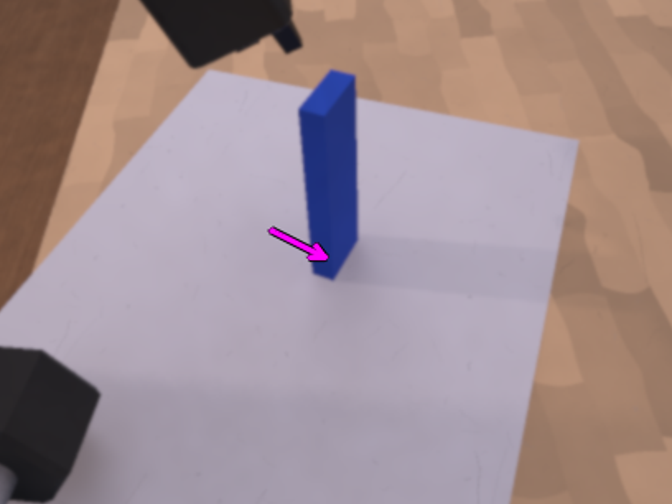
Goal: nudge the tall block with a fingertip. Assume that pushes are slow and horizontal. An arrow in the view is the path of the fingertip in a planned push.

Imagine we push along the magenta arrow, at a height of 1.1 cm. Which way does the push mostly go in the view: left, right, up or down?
right

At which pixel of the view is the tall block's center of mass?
[332, 182]

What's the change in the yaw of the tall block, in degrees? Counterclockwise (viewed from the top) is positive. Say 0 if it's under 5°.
29
